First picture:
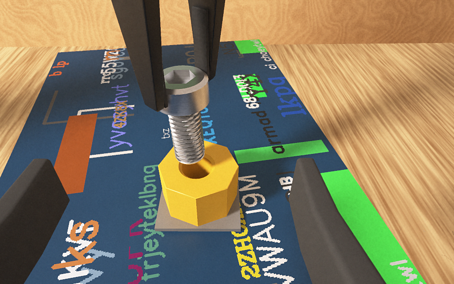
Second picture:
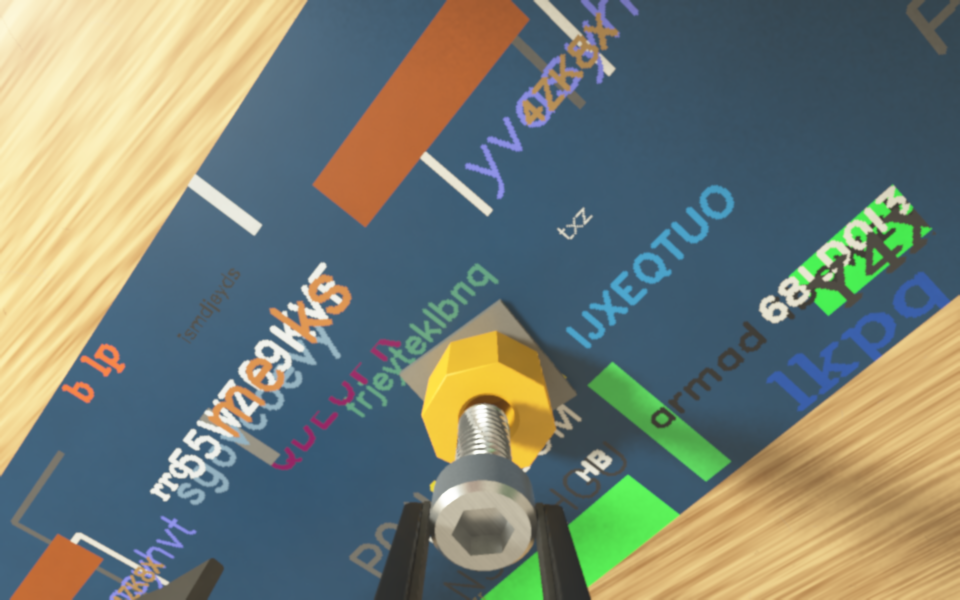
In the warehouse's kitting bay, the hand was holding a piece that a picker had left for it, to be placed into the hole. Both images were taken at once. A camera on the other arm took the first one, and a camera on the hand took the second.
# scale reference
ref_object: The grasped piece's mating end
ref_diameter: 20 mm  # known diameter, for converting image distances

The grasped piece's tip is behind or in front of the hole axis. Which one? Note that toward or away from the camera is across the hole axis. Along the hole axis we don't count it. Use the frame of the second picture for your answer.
In front

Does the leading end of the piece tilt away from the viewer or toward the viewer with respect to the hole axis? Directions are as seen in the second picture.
Away
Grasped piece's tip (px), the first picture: (190, 154)
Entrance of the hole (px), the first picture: (196, 165)
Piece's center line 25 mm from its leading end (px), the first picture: (186, 124)
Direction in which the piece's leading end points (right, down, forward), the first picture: [0.02, 0.77, 0.64]
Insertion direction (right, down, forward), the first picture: [-0.02, 0.74, 0.67]
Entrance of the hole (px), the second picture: (488, 420)
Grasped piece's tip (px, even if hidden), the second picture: (483, 425)
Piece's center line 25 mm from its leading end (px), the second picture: (483, 463)
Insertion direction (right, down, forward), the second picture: [0.01, -0.35, 0.94]
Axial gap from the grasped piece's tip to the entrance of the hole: 9.1 mm
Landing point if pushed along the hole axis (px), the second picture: (483, 412)
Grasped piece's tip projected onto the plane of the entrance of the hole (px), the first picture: (191, 164)

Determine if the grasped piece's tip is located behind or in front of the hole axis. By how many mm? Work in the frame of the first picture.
1.1 mm behind

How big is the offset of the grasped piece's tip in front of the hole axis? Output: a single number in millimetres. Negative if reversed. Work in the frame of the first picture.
-1.1
